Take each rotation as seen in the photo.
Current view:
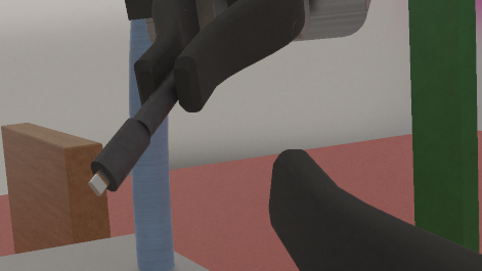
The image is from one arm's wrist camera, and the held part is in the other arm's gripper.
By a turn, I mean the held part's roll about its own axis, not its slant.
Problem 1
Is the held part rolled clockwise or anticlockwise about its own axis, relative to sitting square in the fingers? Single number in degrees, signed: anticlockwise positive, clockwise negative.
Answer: 28.2
